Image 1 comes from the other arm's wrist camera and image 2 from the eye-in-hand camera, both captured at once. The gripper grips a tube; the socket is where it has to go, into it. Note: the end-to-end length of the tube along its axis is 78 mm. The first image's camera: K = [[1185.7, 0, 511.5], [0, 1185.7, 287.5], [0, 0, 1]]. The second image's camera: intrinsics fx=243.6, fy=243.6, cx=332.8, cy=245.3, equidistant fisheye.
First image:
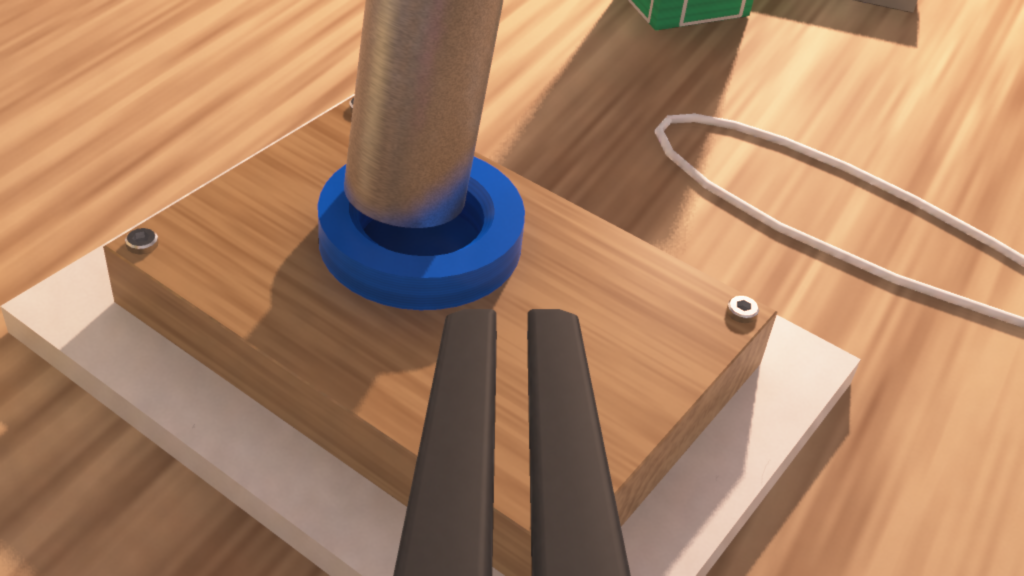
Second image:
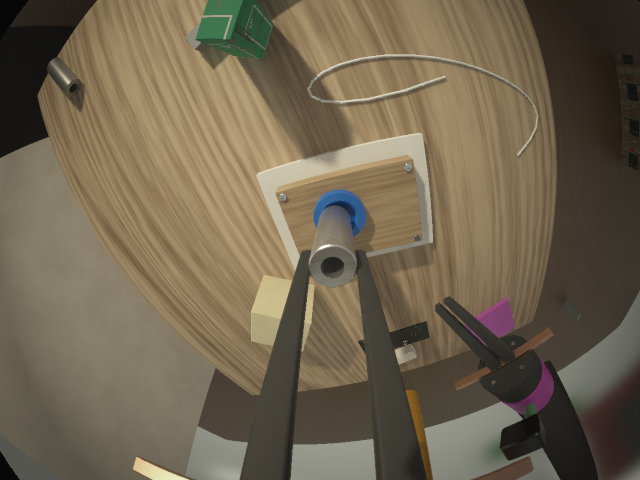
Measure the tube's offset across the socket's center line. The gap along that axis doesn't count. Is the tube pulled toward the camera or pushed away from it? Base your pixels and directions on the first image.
pushed
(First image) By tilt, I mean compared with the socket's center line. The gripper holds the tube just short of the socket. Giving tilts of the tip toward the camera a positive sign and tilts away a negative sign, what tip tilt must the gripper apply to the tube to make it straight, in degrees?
-6°
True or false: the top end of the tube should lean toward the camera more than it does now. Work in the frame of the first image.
True
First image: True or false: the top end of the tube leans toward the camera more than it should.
False
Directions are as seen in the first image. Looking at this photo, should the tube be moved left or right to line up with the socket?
It should be moved right.
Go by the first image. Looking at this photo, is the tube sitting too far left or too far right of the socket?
It's sitting too far left.
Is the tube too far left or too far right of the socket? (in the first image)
left
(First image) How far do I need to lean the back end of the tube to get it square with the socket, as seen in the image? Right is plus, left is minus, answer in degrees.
-6°
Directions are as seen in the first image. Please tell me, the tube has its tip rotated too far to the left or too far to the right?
Too far to the left.
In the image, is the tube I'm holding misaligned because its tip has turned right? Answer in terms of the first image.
No
